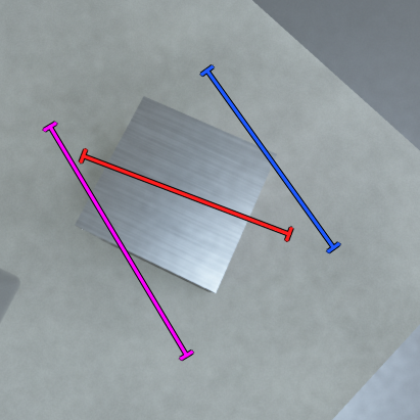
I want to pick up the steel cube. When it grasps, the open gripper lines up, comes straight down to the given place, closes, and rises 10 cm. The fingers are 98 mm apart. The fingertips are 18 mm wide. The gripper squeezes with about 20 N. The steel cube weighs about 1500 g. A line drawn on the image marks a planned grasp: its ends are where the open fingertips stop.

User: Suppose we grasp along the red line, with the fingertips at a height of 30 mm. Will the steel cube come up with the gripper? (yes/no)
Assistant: yes
